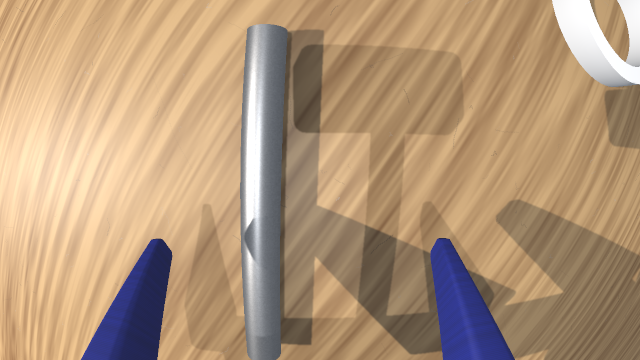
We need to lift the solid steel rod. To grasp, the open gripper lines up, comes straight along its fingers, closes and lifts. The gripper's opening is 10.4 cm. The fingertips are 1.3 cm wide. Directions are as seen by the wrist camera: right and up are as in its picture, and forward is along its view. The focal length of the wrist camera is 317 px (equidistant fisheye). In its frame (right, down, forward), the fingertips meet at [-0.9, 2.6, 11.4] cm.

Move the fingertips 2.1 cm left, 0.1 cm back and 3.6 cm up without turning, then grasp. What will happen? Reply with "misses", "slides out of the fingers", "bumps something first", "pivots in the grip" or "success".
misses
